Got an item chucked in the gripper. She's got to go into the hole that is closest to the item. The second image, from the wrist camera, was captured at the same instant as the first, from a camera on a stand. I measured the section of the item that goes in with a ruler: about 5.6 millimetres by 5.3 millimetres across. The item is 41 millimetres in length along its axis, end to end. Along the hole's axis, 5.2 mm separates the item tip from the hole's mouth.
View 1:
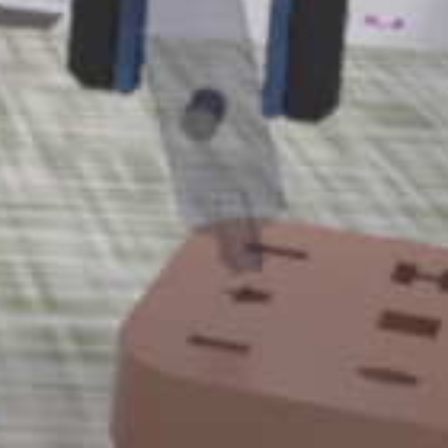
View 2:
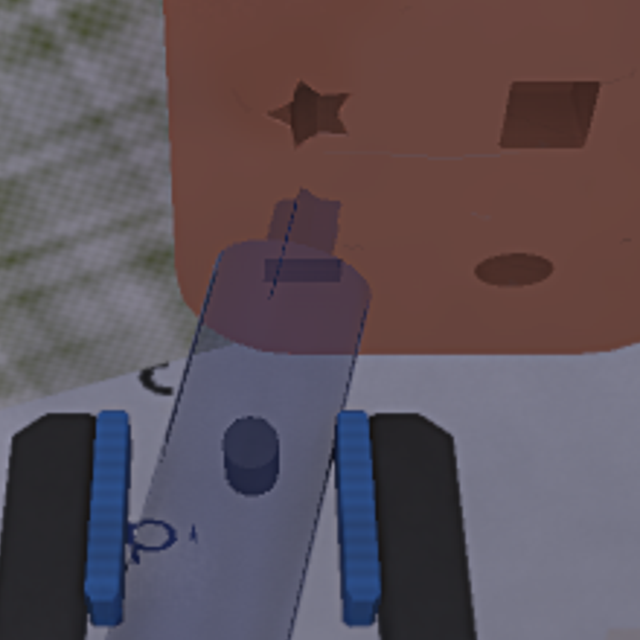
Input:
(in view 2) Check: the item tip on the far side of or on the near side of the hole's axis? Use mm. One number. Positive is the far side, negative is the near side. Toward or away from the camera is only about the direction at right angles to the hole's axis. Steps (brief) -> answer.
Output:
View 2: tip at (312, 207), hole at (311, 115)
View 1: tip at (245, 265), hole at (248, 295)
Let g be the gap along the axis, d the offset away from view 2's camera, and s the offset to the right in view 2
s ≈ -0.3 mm
In view 2 it looks 7.2 mm out along the axis: 0.66 g + 0.75 d = 7.2
In view 1 it looks 3.3 mm out along the axis: 0.95 g - 0.32 d - 0.03 s = 3.3
Solving: g = 5.2 mm, d = 5.1 mm
So: 5.1
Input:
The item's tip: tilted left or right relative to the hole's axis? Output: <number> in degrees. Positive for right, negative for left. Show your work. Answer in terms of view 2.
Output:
Tip at (312, 207)
30 mm back along its center line: (220, 555)
If it were straight, that would be at (328, 524)
The difference has a component of 112.0 px left
At about 14.48 px/mm, that's 112.0 / 14.48 = 7.7 mm
Its back end leans asin(7.7 / 30) = 15° that way, so its tip points right
So: 15
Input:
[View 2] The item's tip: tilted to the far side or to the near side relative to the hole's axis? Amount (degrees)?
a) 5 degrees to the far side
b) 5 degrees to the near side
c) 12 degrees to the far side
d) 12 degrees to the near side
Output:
d
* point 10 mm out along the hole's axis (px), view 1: (256, 213)
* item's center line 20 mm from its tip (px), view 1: (210, 111)
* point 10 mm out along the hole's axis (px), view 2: (316, 203)
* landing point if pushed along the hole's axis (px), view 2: (310, 162)
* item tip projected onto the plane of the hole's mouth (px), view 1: (241, 308)
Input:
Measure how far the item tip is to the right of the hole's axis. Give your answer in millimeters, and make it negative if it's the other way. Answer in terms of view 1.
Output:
-0.7
